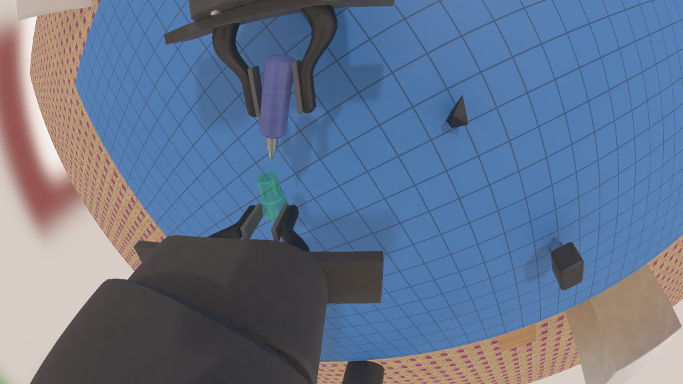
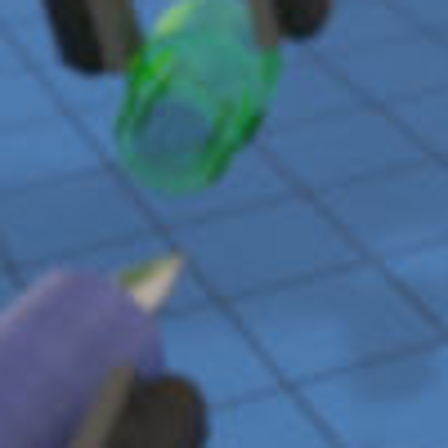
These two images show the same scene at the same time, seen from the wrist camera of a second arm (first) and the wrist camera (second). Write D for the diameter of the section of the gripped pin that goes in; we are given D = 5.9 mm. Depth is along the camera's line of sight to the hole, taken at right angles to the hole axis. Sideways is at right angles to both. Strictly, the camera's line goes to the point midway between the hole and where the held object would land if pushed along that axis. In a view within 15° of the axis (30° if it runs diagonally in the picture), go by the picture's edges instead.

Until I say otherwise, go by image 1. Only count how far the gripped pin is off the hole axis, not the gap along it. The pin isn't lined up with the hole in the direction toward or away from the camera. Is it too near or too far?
Too far

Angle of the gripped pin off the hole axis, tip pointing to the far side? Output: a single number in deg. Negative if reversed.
8

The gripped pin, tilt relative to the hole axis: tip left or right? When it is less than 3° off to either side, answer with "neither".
Left

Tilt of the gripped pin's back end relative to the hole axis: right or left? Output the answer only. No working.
Right
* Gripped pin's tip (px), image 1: (271, 160)
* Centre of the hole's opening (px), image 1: (267, 177)
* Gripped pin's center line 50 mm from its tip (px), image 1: (279, 67)
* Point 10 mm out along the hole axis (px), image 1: (262, 160)
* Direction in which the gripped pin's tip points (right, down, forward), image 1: [-0.19, 0.79, 0.58]
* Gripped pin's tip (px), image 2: (181, 255)
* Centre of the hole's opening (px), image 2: (173, 140)
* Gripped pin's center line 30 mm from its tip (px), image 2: (18, 416)
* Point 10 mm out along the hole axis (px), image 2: (152, 181)
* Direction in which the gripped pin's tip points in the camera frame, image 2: [0.31, -0.43, 0.85]
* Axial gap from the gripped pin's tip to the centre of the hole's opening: 5.0 mm
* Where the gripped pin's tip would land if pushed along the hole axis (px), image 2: (191, 232)
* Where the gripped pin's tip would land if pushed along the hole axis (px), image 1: (273, 168)
